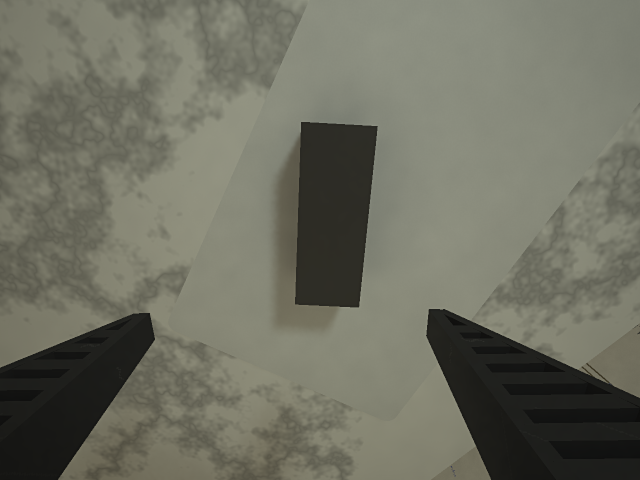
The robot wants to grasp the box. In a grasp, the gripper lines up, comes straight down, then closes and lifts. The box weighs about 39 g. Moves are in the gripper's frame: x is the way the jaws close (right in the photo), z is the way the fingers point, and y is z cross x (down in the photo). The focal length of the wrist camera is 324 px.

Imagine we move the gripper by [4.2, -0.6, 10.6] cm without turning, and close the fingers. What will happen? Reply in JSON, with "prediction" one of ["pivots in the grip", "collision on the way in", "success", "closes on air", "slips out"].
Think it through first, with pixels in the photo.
Open fingertips: [307, 217] and [442, 215]
Their height above the table: 2.3 cm
Way in: a finger hits the box at [297, 224].
Answer: {"prediction": "collision on the way in"}

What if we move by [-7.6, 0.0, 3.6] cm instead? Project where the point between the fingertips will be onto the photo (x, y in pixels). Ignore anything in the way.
[108, 277]

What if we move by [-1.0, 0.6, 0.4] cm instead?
[261, 334]

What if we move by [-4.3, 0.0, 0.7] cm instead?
[155, 313]

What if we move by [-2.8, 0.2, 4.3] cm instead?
[231, 272]

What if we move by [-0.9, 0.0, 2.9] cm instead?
[272, 281]

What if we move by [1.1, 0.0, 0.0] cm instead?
[326, 324]

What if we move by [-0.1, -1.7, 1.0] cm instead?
[287, 259]

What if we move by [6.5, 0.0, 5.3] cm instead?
[446, 256]
